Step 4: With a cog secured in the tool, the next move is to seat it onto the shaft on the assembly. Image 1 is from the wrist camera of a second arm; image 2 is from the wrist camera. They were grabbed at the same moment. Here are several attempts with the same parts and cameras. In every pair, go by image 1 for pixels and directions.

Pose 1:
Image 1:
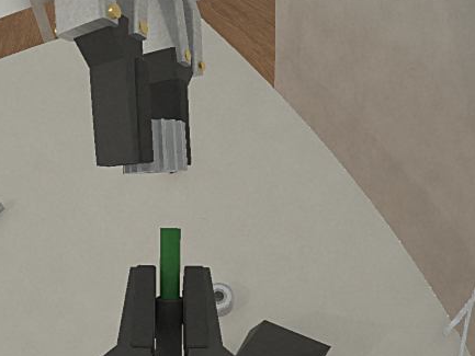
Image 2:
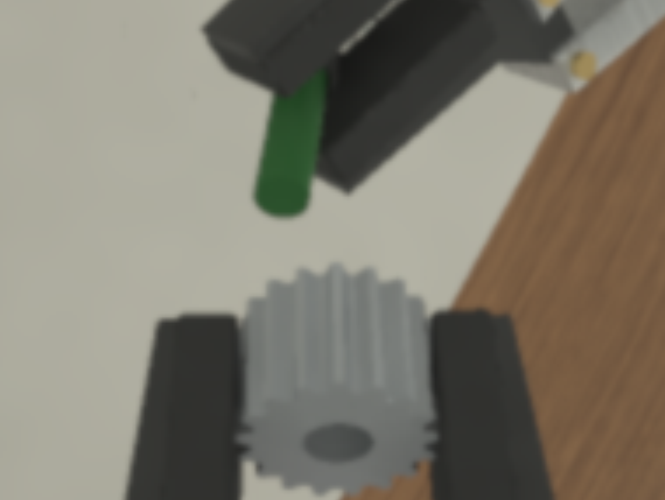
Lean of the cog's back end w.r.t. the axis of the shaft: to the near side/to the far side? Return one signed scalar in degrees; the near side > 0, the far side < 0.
5
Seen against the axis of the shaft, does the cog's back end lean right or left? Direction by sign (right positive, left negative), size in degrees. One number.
-4
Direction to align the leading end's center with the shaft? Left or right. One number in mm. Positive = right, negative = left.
6
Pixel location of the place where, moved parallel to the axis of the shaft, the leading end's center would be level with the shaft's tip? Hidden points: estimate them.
(154, 228)

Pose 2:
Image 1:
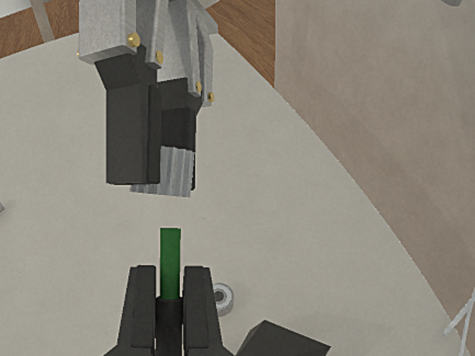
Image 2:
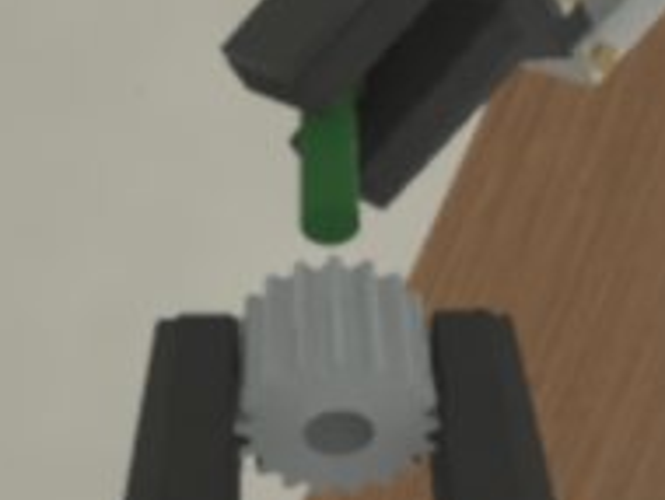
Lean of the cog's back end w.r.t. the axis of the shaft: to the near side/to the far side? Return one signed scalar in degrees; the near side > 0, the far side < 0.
4
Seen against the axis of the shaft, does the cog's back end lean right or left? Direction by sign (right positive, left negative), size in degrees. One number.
5
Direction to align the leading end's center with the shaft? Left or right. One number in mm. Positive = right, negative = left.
4
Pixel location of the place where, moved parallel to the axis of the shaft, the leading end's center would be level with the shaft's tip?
(159, 227)

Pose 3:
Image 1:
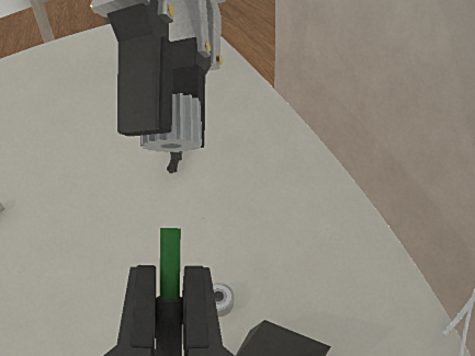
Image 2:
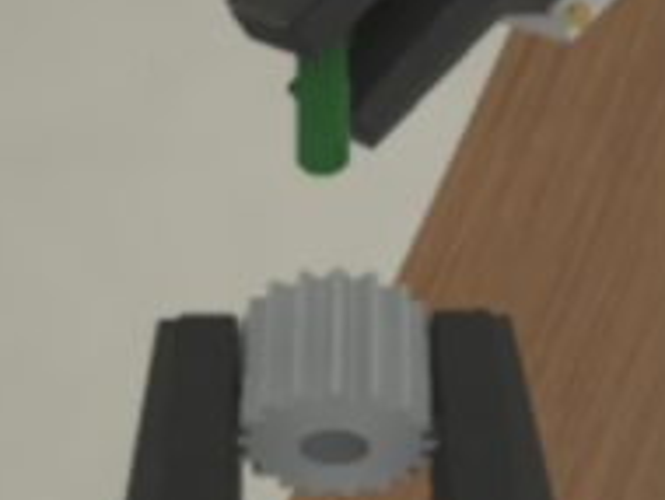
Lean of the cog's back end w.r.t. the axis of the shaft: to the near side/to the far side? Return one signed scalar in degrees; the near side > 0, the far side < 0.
-2
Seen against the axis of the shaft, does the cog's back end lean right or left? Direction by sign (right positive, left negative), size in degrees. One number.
-1
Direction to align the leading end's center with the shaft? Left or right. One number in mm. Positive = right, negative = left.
0
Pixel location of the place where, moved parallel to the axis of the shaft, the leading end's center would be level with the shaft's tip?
(170, 228)

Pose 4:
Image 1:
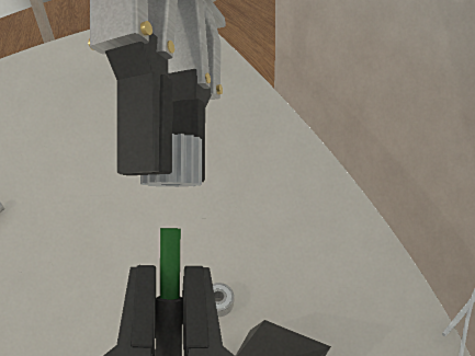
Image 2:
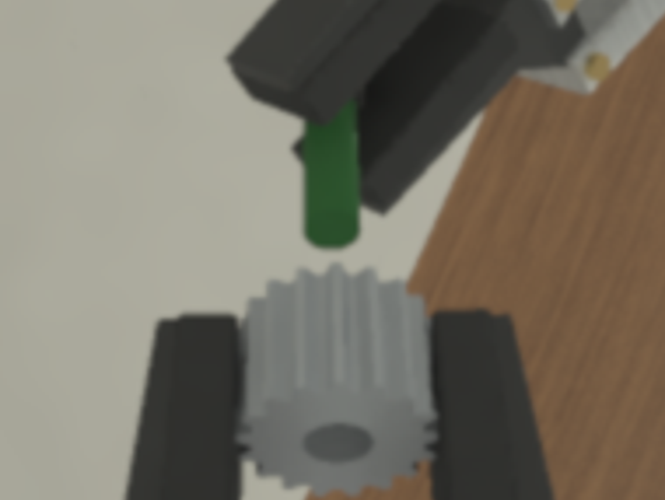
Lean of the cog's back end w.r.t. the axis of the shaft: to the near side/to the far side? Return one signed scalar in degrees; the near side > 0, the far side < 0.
0
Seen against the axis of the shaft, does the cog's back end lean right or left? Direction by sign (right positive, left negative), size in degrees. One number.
0
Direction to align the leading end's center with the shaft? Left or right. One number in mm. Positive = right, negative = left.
0
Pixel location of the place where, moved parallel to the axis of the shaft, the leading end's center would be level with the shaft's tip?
(170, 228)
